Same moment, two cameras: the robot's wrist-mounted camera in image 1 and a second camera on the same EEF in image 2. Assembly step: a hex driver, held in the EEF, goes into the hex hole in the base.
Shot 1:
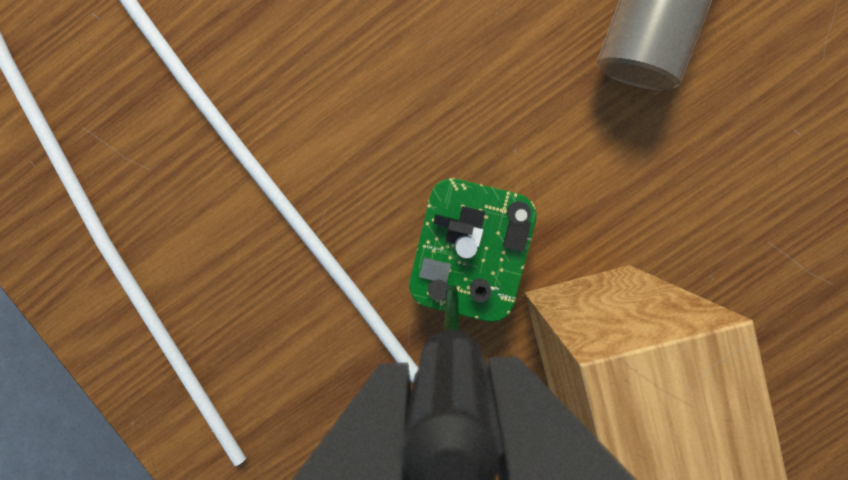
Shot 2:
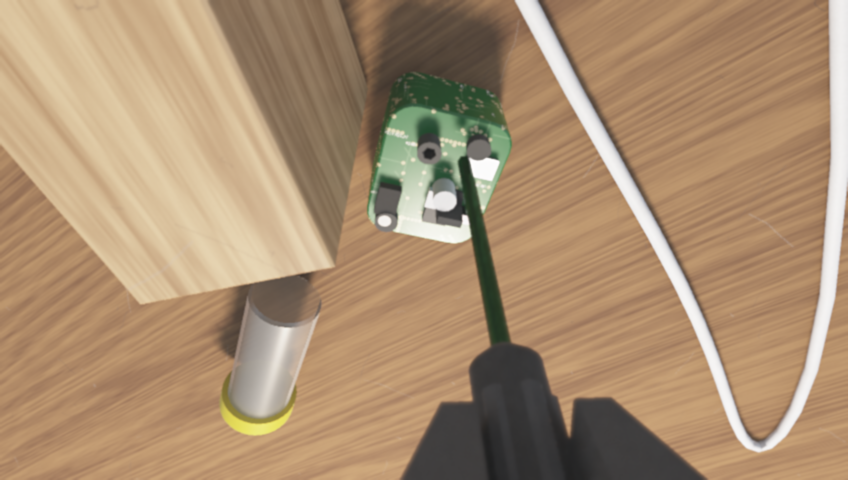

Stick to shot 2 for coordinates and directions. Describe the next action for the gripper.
Roll the hex driver 17° clockwise, as seen from its tail end. Move the hex driver 9.3 mm to the left and 2.2 mm toward the viewer. Then push it straight in.
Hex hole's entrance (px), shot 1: (480, 291)
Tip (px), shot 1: (452, 289)
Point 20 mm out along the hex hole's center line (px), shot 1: (486, 305)
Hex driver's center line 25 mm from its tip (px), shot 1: (451, 308)
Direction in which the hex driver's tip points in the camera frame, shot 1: [0.05, -0.12, 0.99]
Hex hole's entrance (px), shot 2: (429, 153)
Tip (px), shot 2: (463, 160)
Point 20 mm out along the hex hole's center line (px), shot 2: (430, 194)
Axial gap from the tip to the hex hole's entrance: 1.8 mm
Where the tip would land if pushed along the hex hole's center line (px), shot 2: (463, 157)
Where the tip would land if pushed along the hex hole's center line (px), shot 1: (451, 288)
